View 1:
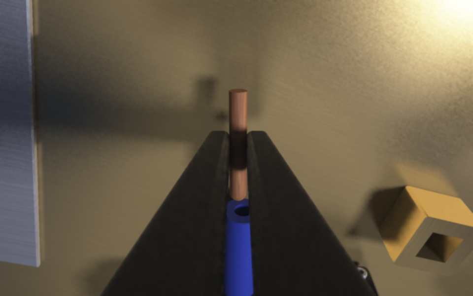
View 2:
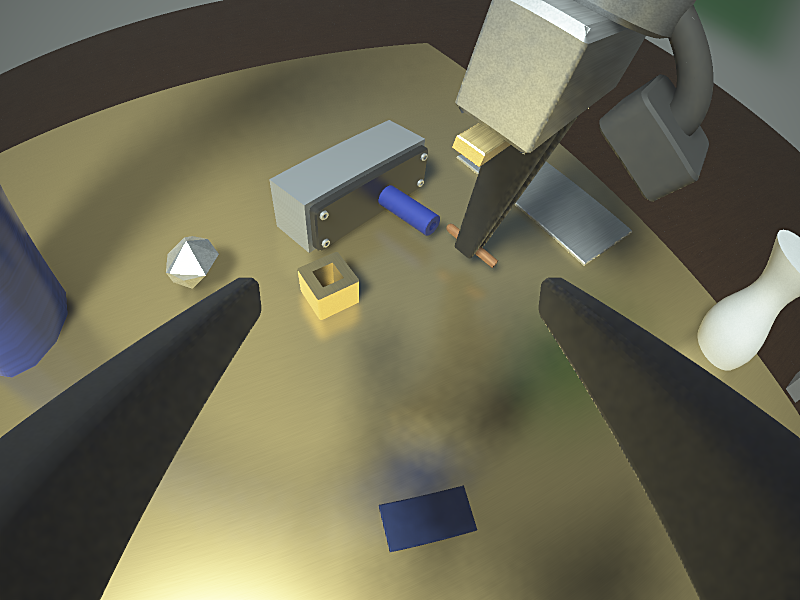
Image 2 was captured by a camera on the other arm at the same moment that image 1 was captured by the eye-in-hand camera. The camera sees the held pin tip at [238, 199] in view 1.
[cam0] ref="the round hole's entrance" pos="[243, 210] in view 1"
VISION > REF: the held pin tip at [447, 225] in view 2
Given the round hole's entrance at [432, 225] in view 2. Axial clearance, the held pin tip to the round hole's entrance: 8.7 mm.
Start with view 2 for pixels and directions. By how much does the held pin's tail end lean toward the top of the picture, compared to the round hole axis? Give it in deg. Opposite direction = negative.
-5

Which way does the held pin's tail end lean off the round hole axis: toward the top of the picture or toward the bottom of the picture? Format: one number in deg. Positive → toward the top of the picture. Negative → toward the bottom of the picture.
-5

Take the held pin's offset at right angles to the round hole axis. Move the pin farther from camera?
Yes

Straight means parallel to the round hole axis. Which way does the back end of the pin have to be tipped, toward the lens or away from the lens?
Toward the lens

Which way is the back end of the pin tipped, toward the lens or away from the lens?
Away from the lens
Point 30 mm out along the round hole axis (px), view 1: [247, 135]
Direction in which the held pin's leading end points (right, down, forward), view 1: [0.00, 0.94, 0.35]
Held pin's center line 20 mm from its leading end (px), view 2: [473, 246]
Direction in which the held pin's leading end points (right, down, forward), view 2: [-0.74, -0.65, 0.21]
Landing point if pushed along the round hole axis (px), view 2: [436, 217]
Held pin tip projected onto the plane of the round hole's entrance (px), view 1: [237, 219]
